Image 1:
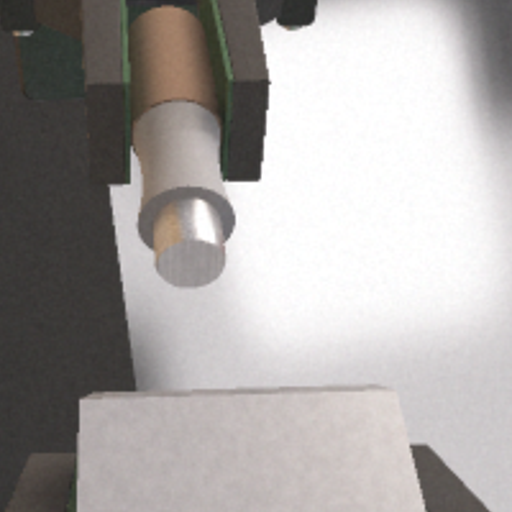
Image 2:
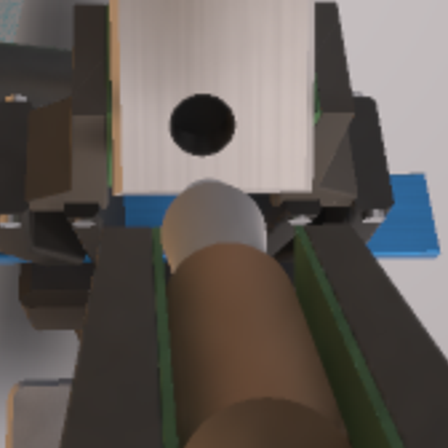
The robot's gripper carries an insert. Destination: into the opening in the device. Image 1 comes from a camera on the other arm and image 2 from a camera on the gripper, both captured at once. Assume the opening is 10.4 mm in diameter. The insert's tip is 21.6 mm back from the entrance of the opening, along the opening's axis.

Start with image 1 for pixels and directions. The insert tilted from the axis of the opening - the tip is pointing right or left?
Right

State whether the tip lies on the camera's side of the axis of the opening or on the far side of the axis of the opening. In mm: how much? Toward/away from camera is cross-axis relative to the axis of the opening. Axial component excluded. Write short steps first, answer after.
Image 1: tip at (191, 264), opening at (213, 436)
Image 2: tip at (208, 211), opening at (202, 125)
Let g be the gap along the axis, d the offset away from image 1's camera, and s the offset to the right in image 1
s ≈ -0.9 mm
In image 1 it looks 20.5 mm out along the axis: 0.91 g - 0.41 d = 20.5
In image 2 it looks 11.0 mm out along the axis: 0.44 g - 0.87 d + 0.24 s = 11.0
Solving: g = 21.7 mm, d = -1.9 mm
Final answer: Camera's side, 1.9 mm

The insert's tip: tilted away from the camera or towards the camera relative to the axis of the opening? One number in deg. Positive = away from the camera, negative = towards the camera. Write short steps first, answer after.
Tip at (191, 264)
50 mm back along its center line: (167, 54)
If it were straight, that would be at (171, 15)
The difference has a component of 35.9 px away from the camera
At about 4.49 px/mm, that's 35.9 / 4.49 = 8.0 mm
Its tail end leans asin(8.0 / 50) = 9° that way, so its tip points towards the camera
Final answer: -9
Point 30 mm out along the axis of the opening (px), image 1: (194, 220)
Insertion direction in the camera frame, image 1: [0.04, 0.70, -0.71]
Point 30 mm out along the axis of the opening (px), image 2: (224, 234)
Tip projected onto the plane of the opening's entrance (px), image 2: (195, 136)
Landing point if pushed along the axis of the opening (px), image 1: (203, 428)

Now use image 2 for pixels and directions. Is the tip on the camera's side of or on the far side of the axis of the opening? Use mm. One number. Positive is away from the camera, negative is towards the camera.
+1.7

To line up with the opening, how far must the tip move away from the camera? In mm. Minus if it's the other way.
-1.7
